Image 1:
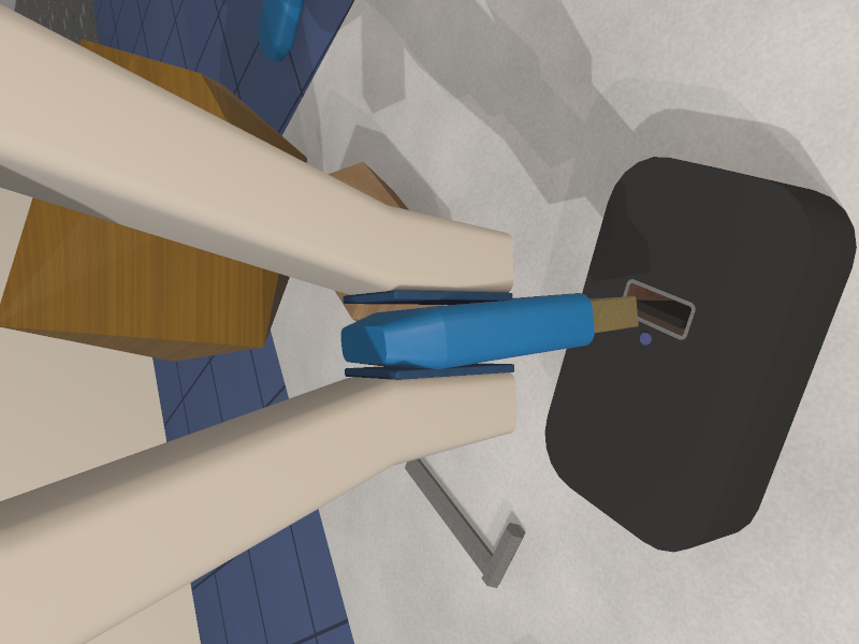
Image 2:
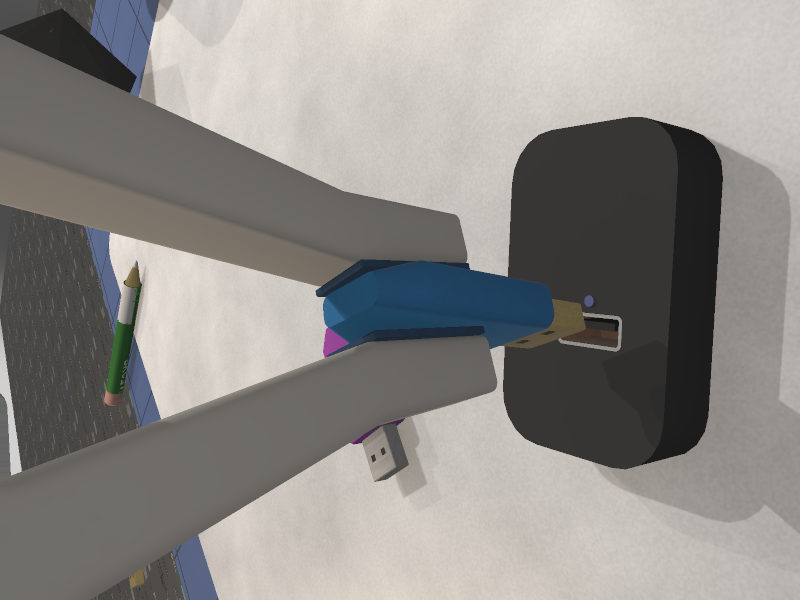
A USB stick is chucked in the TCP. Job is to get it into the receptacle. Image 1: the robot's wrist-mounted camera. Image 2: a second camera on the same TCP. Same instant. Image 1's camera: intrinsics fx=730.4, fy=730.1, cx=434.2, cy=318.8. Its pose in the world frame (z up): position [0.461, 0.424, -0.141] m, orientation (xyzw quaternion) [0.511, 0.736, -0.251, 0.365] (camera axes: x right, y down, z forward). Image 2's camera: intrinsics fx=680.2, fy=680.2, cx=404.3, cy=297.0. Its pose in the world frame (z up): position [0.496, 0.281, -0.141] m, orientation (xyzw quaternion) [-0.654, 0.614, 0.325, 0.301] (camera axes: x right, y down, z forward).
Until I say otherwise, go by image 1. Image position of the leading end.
[607, 312]
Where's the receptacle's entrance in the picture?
[655, 308]
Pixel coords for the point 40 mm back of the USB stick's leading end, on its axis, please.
[379, 342]
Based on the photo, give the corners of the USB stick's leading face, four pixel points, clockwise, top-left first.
[578, 299], [637, 295], [639, 326], [581, 327]
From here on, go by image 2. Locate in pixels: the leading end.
[554, 326]
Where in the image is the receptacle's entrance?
[588, 330]
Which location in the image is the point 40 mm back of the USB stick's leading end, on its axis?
[363, 302]
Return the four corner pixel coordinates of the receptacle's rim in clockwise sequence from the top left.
[562, 313], [619, 319], [617, 348], [560, 339]
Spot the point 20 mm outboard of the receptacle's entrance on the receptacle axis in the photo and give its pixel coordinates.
[510, 334]
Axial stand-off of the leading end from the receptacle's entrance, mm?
10.3 mm
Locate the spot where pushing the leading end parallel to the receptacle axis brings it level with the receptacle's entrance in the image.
[593, 325]
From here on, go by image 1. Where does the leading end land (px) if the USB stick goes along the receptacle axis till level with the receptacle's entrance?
[649, 312]
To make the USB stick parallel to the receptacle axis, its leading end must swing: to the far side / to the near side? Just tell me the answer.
far side
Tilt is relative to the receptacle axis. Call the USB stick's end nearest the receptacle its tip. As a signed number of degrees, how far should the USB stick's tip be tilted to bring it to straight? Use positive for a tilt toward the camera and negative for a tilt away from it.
-4°
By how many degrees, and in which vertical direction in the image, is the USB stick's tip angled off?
5° up
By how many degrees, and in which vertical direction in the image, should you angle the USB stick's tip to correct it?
5° down
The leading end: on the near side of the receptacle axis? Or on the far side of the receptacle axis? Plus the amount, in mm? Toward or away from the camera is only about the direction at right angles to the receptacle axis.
far side, 1.2 mm
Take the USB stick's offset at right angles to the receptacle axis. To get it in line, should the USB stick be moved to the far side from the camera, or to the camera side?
To the camera side, 1.2 mm.
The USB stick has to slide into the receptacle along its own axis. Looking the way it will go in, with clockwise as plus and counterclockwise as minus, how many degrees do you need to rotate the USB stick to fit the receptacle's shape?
+22°
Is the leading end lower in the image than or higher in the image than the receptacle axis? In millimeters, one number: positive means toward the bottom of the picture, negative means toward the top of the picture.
0.7
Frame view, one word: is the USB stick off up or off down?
down
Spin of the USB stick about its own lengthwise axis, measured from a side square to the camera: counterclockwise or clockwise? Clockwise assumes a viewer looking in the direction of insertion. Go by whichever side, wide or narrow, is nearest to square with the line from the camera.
clockwise
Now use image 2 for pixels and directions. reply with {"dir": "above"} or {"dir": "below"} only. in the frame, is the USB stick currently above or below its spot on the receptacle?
{"dir": "above"}
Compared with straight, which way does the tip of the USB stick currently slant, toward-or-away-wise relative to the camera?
Away from the camera
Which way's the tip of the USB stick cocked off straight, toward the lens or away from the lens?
Away
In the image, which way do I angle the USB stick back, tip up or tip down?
Tip up
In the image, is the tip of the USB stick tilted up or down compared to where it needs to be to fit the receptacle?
down
